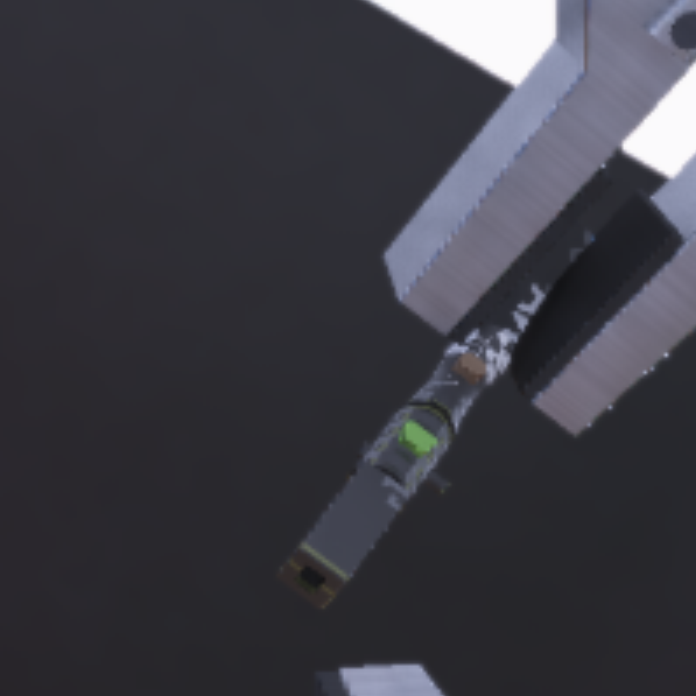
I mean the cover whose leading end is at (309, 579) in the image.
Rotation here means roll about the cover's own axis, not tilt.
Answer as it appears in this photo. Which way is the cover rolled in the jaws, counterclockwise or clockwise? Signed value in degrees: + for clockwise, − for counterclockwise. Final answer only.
-15
